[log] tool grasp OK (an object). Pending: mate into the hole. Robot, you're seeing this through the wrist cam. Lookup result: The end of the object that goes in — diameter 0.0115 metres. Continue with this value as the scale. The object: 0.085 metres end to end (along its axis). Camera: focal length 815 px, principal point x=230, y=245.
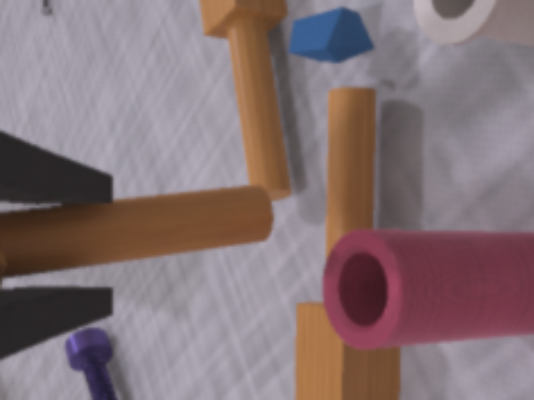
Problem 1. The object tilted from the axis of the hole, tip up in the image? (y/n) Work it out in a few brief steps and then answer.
Tip at x=258, y=213
30 mm back along its center line: x=114, y=231
If it were straight, that would be at x=118, y=209
The difference has a component of 21.0 px down in the image
At about 5.55 px/mm, that's 21.0 / 5.55 = 3.8 mm
Its back end leans asin(3.8 / 30) = 7° that way, so its tip points up in the image
Final answer: yes
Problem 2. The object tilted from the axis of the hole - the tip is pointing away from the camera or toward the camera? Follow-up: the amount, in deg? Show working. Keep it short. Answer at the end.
Tip at x=258, y=213
30 mm back along its center line: x=114, y=231
If it were straight, that would be at x=118, y=209
The difference has a component of 6.2 px away from the camera
At about 2.28 px/mm, that's 6.2 / 2.28 = 2.7 mm
Its back end leans asin(2.7 / 30) = 5° that way, so its tip points toward the camera
Final answer: toward, 5°
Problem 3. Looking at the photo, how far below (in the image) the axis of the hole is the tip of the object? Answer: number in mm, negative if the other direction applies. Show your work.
Tip at x=258, y=213, hole at x=358, y=289
Gap along the axis ≈ 4.7 mm
Pushed straight in, it lands at x=278, y=213
Its miss has a component of 75.6 px up in the image
Scale that way ≈ 5.31 px/mm
Offset = 75.6 / 5.31 = 14.2 mm
Final answer: -14.2
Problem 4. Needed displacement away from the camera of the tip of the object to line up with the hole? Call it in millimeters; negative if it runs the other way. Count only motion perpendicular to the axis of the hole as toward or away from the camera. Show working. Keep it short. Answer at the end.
Tip at x=258, y=213, hole at x=358, y=289
Gap along the axis ≈ 4.7 mm
Pushed straight in, it lands at x=278, y=213
Its miss has a component of 79.4 px away from the camera
Scale that way ≈ 3.27 px/mm
Offset = 79.4 / 3.27 = 24.3 mm
Final answer: -24.3
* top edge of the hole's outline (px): x=358, y=251
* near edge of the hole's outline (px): x=384, y=290
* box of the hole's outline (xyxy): [334, 251, 384, 326]
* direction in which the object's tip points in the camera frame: [0.89, -0.13, 0.44]
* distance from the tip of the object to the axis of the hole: 28.1 mm
